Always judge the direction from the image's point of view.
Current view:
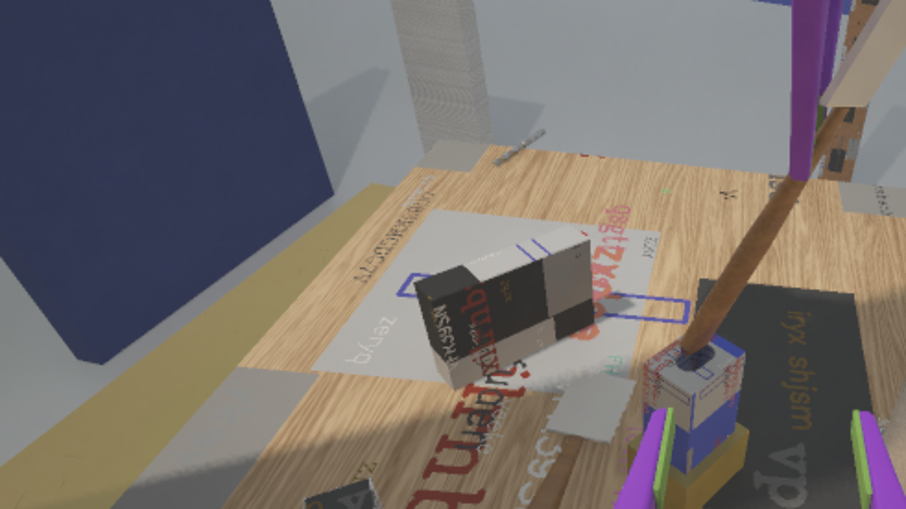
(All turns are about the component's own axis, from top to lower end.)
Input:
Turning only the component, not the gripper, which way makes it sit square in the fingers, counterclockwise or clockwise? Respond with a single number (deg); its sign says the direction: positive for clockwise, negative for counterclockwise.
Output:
-22

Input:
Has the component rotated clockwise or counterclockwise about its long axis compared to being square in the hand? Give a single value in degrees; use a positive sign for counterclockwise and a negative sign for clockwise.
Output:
-22
